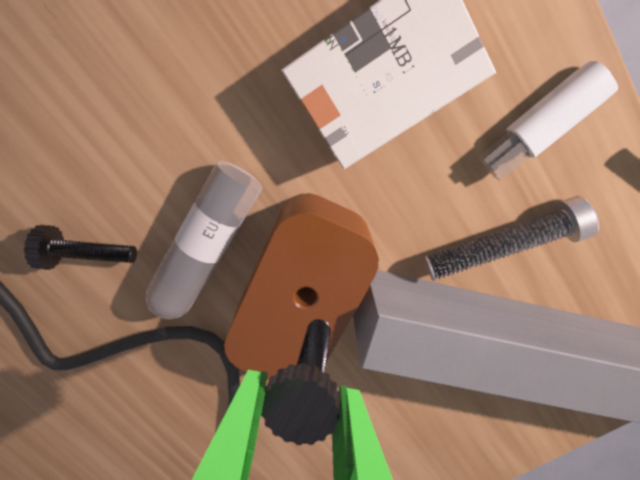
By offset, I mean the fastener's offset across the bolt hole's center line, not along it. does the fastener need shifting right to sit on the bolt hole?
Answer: no
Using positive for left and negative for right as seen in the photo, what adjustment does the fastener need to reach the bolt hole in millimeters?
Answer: +5 mm
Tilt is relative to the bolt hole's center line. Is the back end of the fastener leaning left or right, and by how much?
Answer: Left, 7°
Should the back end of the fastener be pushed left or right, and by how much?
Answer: Right, 7°
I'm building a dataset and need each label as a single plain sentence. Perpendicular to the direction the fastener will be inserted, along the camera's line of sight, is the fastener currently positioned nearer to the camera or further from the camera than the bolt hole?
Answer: It is positioned nearer to the camera.
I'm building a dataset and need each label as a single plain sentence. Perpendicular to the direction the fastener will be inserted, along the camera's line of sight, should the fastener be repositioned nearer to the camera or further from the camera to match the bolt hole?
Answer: It should be repositioned further from the camera.
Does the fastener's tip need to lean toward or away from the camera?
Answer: It needs to lean toward the camera.
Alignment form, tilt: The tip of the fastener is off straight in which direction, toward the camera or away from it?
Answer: The tip is off straight by 3° away from the camera.
